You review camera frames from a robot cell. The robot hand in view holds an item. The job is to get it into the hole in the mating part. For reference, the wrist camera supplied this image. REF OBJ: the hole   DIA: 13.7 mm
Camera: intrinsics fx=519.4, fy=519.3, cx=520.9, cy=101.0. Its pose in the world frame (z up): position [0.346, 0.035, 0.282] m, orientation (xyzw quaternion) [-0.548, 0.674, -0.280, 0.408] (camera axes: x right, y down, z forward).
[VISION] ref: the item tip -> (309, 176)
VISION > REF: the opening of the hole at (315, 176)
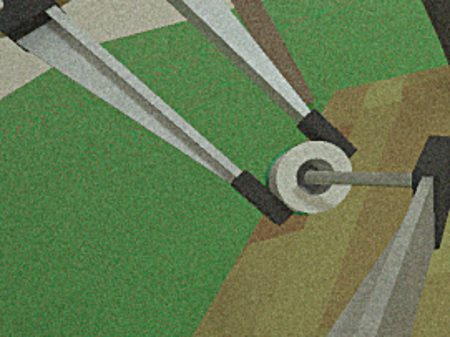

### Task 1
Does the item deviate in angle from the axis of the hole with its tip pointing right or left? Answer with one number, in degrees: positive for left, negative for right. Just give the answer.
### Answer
34

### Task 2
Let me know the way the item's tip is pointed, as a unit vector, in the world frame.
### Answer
[0.41, 0.91, -0.03]

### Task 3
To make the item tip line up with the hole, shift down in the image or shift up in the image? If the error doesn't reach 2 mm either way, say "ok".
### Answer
ok

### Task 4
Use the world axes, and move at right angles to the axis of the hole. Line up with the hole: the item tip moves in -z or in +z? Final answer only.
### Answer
-z

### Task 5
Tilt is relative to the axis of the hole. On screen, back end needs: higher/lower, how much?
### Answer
Higher, 3°

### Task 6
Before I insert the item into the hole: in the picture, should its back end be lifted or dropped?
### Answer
Lifted

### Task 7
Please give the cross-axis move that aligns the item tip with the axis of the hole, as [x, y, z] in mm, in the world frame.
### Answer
[1.8, -3.3, -1.6]

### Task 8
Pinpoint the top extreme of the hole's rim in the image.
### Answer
(317, 158)

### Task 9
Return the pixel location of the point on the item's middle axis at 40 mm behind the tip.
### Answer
(402, 180)

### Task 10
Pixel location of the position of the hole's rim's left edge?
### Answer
(296, 176)

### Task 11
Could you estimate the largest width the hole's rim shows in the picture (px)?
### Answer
39 px

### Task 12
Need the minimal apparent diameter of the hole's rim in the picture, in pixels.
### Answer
37 px

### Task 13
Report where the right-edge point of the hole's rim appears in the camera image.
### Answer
(335, 176)

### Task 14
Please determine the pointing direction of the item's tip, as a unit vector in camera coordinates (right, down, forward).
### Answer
[-0.90, 0.03, 0.43]

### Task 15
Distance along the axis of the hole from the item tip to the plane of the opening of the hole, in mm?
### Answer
Unclear when looking along the axis: about 0 to 20 mm. A look from the side would settle it.

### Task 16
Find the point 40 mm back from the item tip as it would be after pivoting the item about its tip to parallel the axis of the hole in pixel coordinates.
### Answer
(331, 171)

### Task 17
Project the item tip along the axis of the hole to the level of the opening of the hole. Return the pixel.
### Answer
(304, 178)
